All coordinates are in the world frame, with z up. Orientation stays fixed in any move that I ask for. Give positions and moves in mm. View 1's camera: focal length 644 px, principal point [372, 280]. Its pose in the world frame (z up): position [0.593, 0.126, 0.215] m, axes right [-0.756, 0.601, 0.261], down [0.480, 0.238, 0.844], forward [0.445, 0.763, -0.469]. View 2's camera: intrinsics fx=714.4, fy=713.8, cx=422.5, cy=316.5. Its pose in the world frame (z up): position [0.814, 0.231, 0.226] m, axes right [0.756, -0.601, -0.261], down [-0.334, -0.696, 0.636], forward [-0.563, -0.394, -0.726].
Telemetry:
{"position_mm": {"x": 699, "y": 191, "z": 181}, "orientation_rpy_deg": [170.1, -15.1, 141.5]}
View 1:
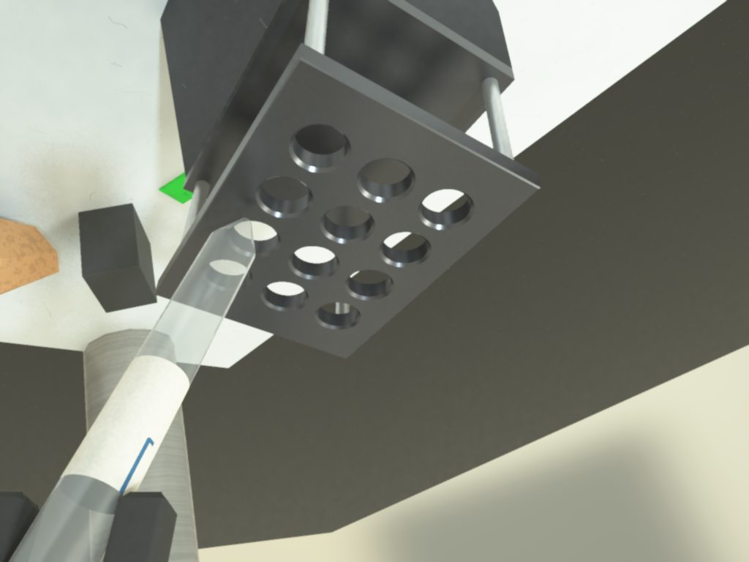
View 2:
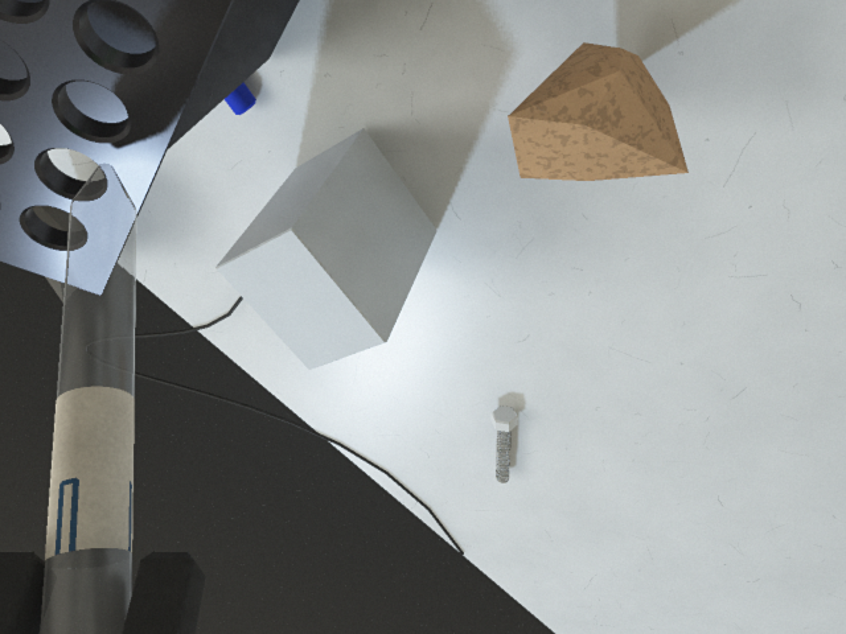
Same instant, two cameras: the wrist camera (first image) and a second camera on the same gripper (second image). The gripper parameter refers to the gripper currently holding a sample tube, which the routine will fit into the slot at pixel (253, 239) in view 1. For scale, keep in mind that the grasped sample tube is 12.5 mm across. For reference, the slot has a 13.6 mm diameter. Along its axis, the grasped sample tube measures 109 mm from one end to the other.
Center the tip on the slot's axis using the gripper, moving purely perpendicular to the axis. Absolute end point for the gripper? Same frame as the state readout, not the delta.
{"x": 706, "y": 199, "z": 183}
